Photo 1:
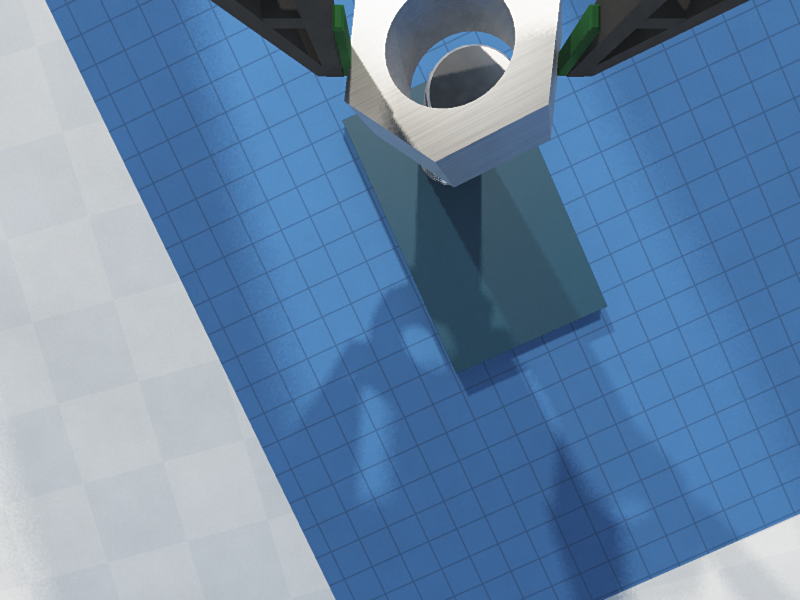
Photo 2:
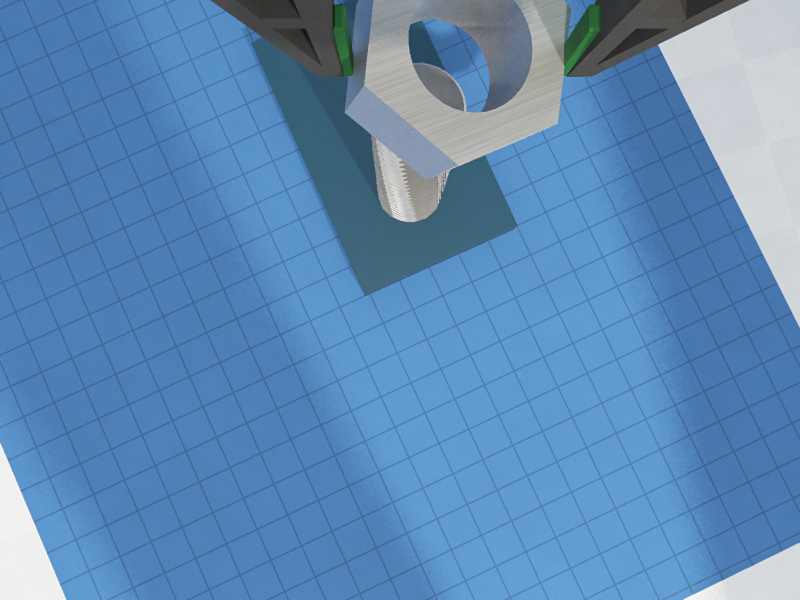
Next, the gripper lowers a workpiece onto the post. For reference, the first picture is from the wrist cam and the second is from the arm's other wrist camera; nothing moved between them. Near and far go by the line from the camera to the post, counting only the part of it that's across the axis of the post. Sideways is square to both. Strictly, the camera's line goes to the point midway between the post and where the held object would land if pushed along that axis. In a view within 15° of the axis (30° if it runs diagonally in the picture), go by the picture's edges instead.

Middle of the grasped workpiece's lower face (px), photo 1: [465, 86]
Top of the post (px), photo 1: [475, 92]
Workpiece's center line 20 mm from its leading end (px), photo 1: [448, 44]
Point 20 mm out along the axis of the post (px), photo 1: [486, 65]
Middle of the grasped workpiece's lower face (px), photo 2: [437, 77]
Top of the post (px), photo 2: [418, 109]
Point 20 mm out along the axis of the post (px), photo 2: [422, 72]
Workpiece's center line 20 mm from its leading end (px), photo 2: [471, 45]
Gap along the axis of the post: 12.7 mm
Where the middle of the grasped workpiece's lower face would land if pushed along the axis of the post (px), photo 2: [433, 100]
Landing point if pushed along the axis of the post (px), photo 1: [460, 101]
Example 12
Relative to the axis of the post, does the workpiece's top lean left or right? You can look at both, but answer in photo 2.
Right
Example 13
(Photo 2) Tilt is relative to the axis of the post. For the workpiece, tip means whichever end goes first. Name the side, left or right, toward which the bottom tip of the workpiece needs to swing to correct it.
right
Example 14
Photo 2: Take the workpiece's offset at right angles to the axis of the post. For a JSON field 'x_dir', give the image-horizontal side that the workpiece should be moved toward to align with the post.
left
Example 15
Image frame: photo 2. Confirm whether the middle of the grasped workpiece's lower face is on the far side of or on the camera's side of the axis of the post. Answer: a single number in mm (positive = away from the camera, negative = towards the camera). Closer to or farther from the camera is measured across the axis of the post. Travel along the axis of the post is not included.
2.6
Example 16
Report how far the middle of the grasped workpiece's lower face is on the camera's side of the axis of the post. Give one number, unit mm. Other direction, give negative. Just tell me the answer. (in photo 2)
-2.6
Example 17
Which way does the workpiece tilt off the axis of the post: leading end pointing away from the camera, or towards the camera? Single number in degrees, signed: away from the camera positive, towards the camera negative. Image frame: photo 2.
5
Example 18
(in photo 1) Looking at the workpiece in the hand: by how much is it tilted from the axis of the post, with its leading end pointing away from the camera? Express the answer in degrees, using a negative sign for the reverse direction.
-1
